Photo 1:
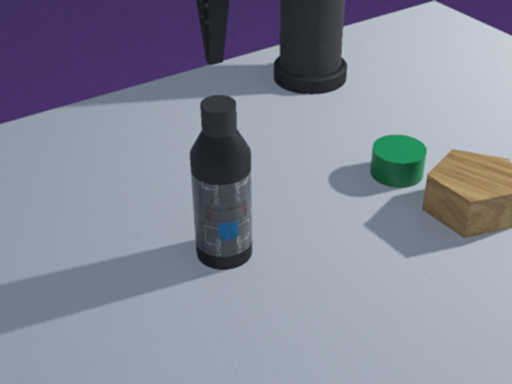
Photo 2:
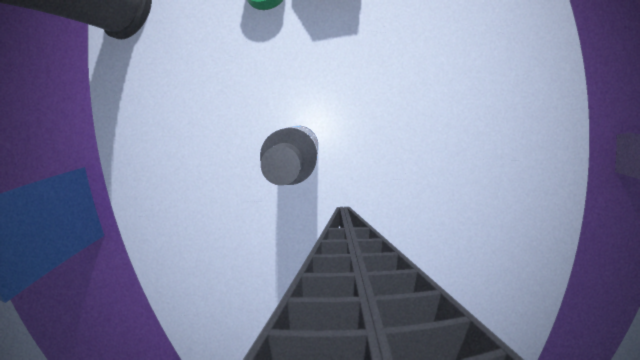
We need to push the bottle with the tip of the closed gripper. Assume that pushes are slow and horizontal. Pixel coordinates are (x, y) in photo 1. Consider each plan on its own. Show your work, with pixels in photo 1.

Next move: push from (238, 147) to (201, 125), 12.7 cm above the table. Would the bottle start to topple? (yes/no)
Center of mass: (222, 193)
The push is 12.7 cm up, and the edge of the base is 2.5 cm past the center of mass.
Tipping takes table friction over about 0.2, and most tables have more.
Answer: yes

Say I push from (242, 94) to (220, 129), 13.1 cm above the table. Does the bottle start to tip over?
Center of mass: (222, 193)
The push is 13.1 cm up, and the edge of the base is 2.5 cm past the center of mass.
Tipping takes table friction over about 0.2, and most tables have more.
Answer: Yes
